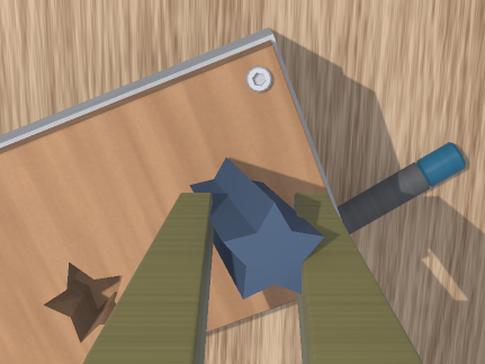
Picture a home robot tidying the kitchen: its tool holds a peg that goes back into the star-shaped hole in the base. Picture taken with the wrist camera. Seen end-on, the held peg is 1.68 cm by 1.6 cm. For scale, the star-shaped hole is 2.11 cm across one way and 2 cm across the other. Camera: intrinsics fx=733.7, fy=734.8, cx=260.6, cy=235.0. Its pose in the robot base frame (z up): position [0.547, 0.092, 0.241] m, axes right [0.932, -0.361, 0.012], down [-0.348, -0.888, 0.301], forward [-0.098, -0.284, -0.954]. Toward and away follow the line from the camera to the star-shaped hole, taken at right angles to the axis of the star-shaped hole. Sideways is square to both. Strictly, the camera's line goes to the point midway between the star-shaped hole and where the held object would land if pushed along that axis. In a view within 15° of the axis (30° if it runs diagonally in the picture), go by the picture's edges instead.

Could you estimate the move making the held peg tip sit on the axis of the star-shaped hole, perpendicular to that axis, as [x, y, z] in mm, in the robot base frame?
[-40.8, -12.9, 0.0]

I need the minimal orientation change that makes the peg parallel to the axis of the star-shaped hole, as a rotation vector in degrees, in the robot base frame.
[-1, -11, 0]

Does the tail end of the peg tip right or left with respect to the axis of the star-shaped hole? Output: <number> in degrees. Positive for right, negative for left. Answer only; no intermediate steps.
9

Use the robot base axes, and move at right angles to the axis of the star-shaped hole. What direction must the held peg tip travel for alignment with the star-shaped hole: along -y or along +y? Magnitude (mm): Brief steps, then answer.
Move right ≈ -20.7 mm, along [0.72, -0.69, 0.00]
Move to the far side ≈ 37.4 mm, along [-0.69, -0.72, 0.00]
y: -20.7 × -0.69 + 37.4 × -0.72 = -12.6 mm
So: -y, 12.6 mm

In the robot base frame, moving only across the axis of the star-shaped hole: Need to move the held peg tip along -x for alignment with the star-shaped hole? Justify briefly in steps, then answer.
Move right ≈ -20.7 mm, along [0.72, -0.69, 0.00]
Move to the far side ≈ 37.4 mm, along [-0.69, -0.72, 0.00]
x: -20.7 × 0.72 + 37.4 × -0.69 = -40.7 mm
So: yes

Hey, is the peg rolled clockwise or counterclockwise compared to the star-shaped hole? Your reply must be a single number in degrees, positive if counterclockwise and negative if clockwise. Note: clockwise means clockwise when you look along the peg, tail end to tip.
-21

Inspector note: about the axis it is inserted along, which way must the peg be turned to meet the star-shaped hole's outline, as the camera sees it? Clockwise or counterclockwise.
counterclockwise

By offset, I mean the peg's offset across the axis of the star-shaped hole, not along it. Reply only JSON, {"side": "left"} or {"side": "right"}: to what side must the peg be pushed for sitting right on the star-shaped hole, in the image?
{"side": "left"}

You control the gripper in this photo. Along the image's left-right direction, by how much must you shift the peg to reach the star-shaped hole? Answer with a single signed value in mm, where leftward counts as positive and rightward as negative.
+20.7 mm

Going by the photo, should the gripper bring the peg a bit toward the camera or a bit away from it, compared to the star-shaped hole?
A bit away from the camera, 37.4 mm.

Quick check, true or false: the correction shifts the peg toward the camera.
False

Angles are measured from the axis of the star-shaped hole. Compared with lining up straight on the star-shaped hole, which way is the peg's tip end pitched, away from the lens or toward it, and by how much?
Away from the lens, 7°
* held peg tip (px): (226, 195)
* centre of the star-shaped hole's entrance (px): (89, 302)
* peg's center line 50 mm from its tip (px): (274, 255)
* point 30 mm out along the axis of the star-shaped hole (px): (57, 360)
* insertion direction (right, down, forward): [-0.01, -0.30, 0.95]
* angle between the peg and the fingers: 22°
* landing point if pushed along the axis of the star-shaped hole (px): (227, 193)
